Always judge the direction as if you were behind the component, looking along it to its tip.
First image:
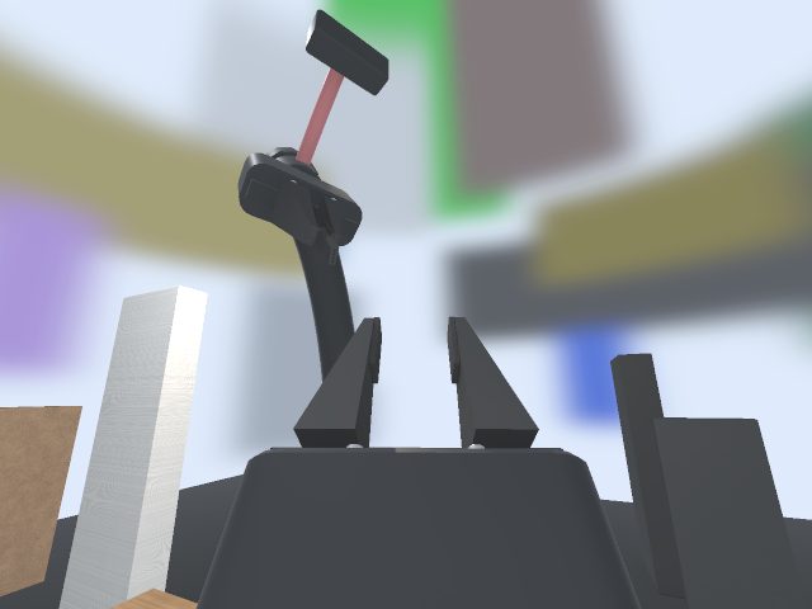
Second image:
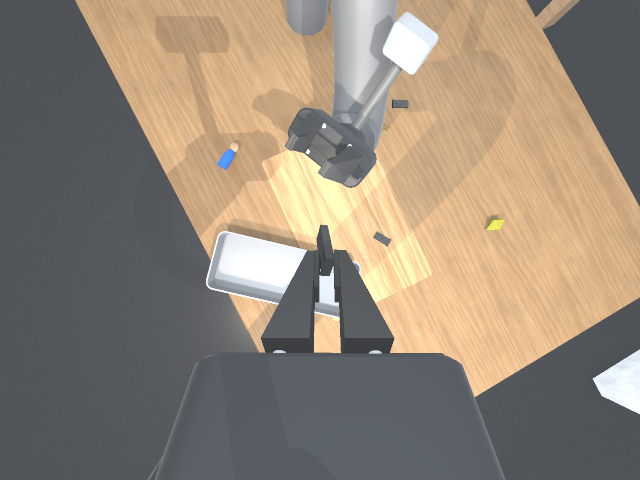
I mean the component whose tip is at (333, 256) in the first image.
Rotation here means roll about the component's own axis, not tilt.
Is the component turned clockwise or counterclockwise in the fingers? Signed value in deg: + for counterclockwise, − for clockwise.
-13
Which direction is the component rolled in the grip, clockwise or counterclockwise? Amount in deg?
13° clockwise
